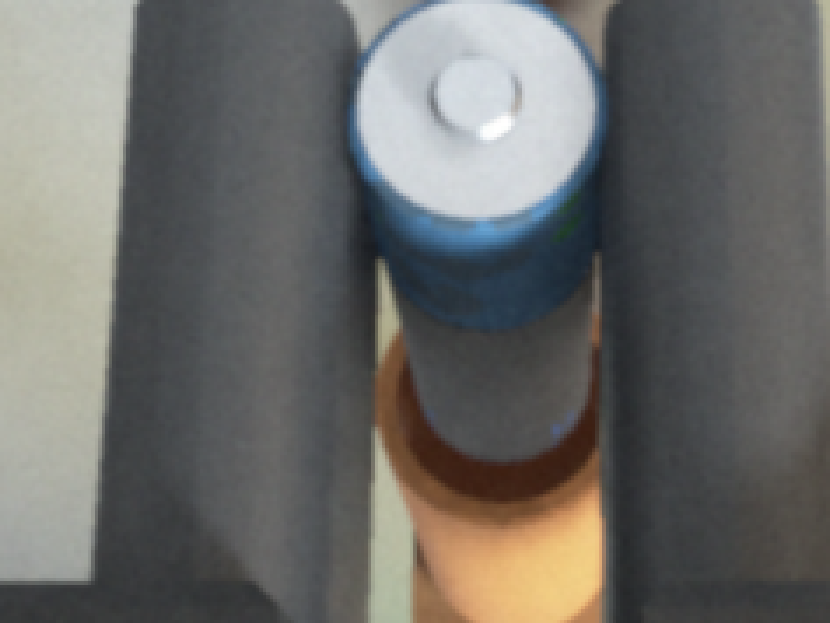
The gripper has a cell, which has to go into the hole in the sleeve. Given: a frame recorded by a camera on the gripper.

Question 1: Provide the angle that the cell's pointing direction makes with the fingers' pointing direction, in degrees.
90 degrees
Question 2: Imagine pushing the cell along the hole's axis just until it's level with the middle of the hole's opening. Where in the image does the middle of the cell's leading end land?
(503, 379)
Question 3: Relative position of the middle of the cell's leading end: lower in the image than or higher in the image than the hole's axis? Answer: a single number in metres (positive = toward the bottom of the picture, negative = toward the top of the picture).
-0.0011
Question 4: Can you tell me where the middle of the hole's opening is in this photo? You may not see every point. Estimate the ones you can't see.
(503, 396)
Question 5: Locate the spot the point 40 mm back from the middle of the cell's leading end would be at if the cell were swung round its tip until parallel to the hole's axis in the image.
(478, 140)
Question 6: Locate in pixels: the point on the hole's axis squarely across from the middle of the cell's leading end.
(503, 396)
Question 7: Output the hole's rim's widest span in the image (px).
215 px
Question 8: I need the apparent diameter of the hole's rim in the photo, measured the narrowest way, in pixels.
208 px
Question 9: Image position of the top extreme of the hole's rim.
(504, 294)
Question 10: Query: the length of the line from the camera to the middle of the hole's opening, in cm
12.0 cm
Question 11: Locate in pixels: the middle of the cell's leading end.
(503, 378)
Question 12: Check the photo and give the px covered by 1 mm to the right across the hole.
16.4
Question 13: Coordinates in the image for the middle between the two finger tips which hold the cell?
(485, 76)
